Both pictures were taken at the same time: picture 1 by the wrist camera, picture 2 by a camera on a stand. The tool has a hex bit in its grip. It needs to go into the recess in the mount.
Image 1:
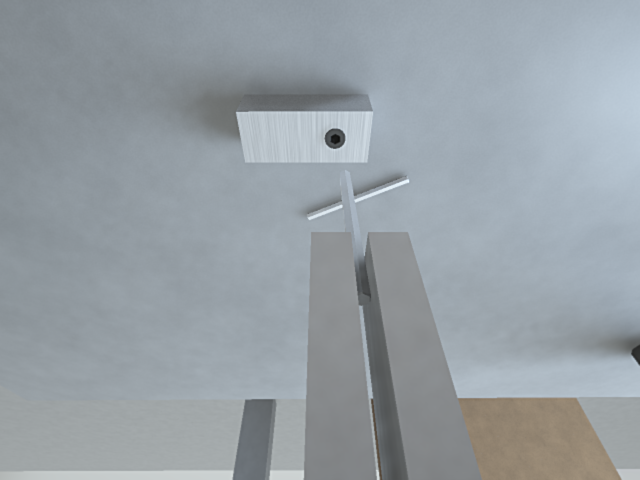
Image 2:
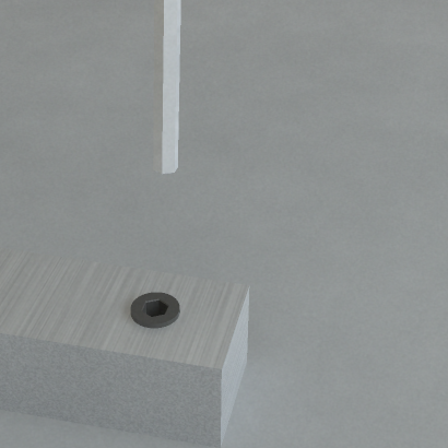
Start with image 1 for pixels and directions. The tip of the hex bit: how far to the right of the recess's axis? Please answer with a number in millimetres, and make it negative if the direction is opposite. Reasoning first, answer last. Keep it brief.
Tip at (344, 174), recess at (335, 139)
Gap along the axis ≈ 32.6 mm
Pushed straight in, it lands at (340, 137)
Its miss has a component of 5.7 px to the right
Scale that way ≈ 2.12 px/mm
Offset = 5.7 / 2.12 = 2.7 mm
Answer: 2.7
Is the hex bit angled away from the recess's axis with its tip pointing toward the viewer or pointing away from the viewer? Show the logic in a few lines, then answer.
If it were straight, the hex bit would be seen about 32° from end-on
It's seen about 24° from end-on
Its back end leans 32 - 24 = 8° toward the viewer, so its tip points away from the viewer
Answer: Away
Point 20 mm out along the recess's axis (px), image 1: (336, 160)
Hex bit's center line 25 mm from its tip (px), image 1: (348, 205)
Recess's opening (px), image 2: (155, 307)
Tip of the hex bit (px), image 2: (165, 169)
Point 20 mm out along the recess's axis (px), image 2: (152, 227)
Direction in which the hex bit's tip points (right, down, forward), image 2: [-0.06, 0.89, 0.45]
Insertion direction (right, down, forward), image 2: [-0.04, 0.82, 0.57]
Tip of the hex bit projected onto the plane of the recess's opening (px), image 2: (168, 306)
